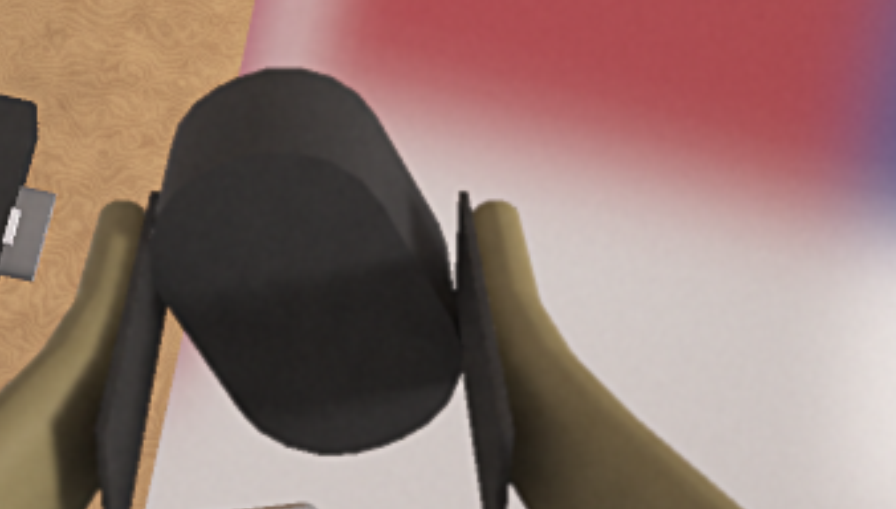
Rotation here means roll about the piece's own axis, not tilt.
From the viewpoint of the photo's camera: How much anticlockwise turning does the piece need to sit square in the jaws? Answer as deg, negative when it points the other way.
-28
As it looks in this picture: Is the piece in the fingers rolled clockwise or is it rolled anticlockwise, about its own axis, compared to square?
Anticlockwise
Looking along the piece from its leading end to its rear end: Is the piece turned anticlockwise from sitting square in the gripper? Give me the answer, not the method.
No
